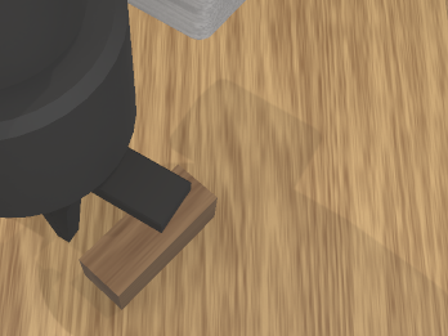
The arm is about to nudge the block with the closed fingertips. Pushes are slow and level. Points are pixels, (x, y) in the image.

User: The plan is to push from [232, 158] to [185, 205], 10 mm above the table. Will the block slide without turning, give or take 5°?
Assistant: Yes.
